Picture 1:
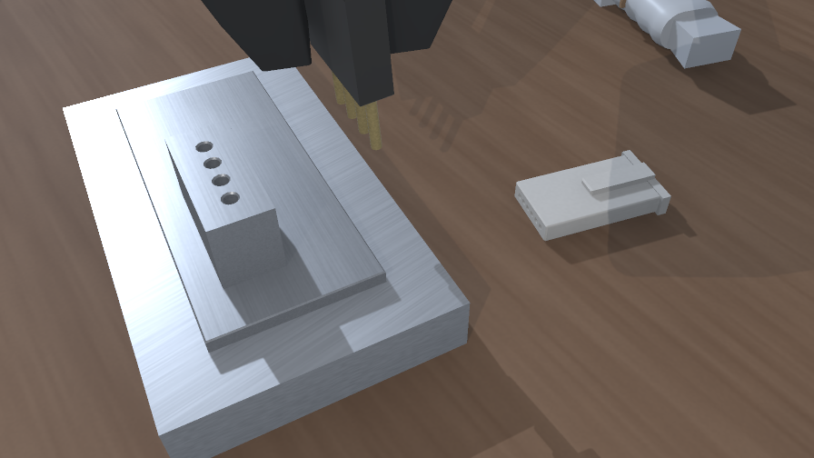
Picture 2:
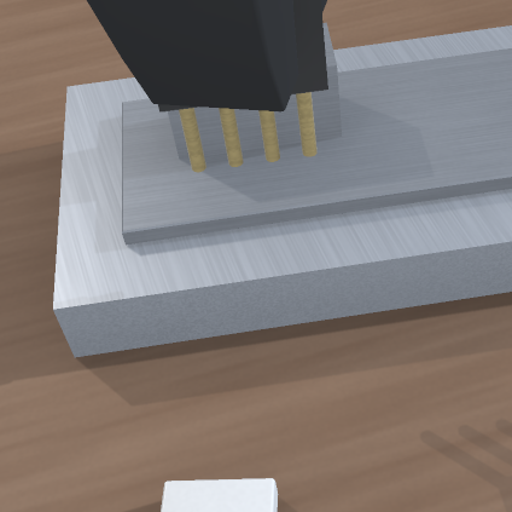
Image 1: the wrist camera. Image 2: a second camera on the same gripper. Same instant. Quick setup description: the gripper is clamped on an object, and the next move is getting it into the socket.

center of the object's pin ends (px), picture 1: (358, 122)
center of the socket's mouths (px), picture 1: (216, 171)
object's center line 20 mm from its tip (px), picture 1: (343, 24)
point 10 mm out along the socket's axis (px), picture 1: (204, 124)
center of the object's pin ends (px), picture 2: (254, 160)
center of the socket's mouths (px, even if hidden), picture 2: (246, 55)
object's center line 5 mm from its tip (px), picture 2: (249, 130)
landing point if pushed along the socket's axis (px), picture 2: (255, 168)
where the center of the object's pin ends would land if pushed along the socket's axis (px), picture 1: (359, 129)
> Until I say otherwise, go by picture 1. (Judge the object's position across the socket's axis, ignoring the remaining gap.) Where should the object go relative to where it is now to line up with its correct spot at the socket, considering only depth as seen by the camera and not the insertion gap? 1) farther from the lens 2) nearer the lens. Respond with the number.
2
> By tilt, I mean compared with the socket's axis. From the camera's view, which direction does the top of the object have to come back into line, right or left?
Right
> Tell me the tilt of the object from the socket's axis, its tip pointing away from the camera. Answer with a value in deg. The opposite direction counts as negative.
+0.8
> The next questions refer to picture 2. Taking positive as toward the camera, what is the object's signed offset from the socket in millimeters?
+26 mm
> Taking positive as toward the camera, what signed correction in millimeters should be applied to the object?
-26 mm
